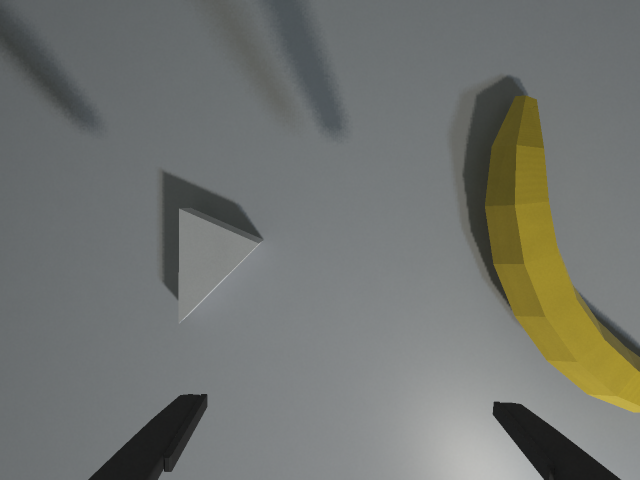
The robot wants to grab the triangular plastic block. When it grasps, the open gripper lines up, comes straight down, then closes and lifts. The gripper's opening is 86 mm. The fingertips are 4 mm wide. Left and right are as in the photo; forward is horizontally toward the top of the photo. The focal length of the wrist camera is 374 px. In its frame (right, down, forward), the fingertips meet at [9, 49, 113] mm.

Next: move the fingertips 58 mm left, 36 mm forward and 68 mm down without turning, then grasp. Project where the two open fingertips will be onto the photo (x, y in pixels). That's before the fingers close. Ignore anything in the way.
[126, 250] and [308, 254]

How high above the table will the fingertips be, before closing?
9 mm

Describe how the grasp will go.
It's held firmly, and lifts cleanly.

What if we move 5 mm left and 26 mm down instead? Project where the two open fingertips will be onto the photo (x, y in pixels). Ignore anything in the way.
[215, 362] and [446, 368]

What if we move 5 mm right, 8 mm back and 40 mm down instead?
[250, 365] and [459, 371]

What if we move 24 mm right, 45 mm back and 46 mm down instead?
[297, 442] and [494, 447]

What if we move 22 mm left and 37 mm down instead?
[182, 350] and [396, 355]

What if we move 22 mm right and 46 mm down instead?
[291, 342] and [494, 347]

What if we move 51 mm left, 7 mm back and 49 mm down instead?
[124, 353] and [321, 359]

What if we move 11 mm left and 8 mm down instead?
[182, 386] and [447, 393]
